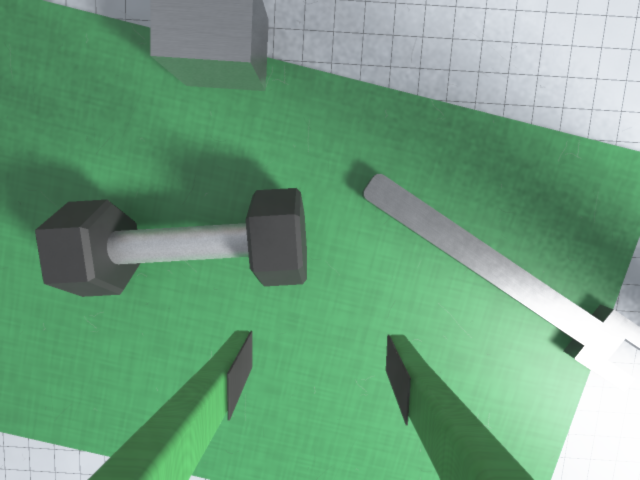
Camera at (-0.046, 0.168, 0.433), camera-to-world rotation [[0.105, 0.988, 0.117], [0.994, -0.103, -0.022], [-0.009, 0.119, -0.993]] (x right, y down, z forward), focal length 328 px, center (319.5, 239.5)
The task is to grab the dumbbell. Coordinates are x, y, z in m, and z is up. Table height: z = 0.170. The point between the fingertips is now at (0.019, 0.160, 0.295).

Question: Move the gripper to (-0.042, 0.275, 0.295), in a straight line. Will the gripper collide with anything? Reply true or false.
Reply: false

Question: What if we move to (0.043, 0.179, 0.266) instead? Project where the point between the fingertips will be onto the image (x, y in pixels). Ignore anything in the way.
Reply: (360, 366)

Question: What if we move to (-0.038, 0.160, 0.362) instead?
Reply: (288, 242)

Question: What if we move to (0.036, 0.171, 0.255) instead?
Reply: (342, 346)

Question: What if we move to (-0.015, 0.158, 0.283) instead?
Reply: (307, 269)
